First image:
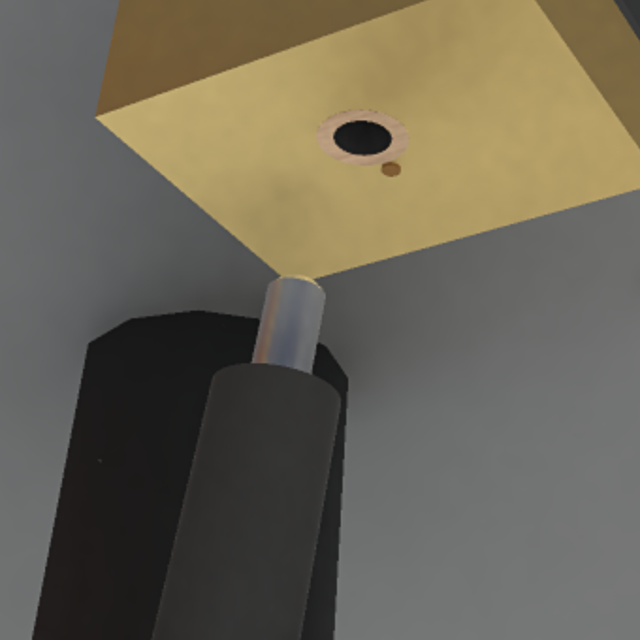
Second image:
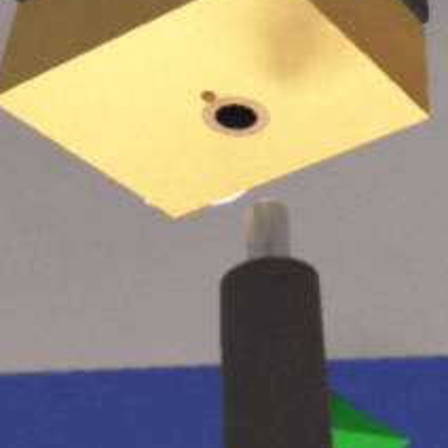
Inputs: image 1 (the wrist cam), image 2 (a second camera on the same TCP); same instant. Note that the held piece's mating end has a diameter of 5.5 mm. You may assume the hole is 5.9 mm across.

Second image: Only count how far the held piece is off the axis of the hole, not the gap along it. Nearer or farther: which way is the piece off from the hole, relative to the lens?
Nearer

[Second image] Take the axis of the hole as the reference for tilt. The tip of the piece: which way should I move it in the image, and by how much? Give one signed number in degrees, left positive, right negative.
-5°

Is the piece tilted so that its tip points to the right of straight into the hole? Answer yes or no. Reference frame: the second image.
no

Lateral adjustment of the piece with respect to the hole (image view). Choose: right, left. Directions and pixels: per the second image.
Left

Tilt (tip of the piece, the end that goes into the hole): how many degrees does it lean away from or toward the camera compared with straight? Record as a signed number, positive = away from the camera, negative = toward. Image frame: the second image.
4°
